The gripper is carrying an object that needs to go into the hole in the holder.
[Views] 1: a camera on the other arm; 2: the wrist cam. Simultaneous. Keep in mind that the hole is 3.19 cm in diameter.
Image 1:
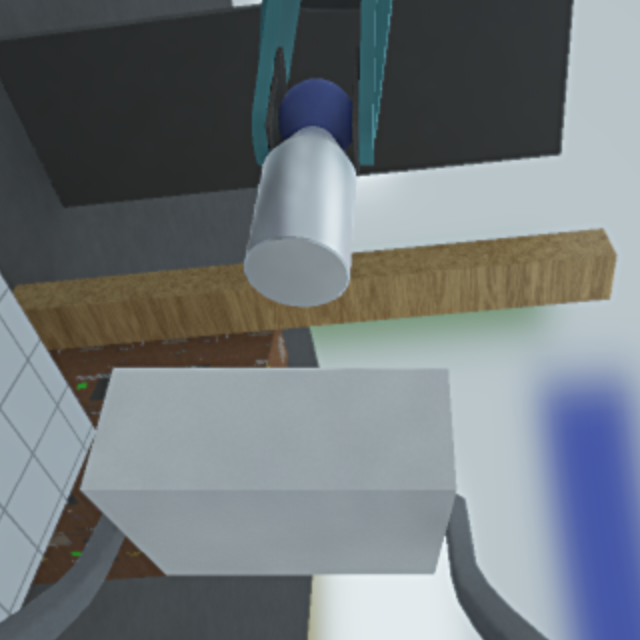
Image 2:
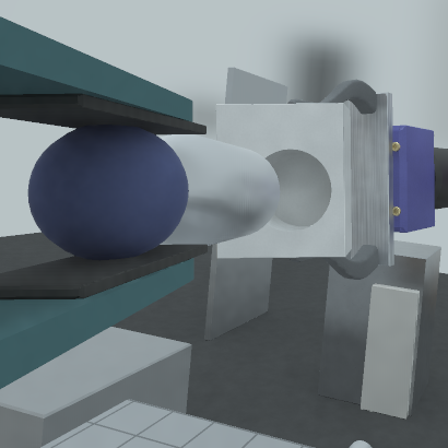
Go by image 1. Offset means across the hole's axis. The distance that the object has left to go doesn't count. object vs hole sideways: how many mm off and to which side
1.6 mm, right
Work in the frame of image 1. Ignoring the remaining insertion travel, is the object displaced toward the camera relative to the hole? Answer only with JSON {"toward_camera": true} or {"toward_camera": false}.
{"toward_camera": false}
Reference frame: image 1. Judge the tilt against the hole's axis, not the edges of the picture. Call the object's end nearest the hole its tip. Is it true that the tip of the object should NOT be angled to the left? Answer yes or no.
yes
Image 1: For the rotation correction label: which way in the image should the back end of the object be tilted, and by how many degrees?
Left, 2°
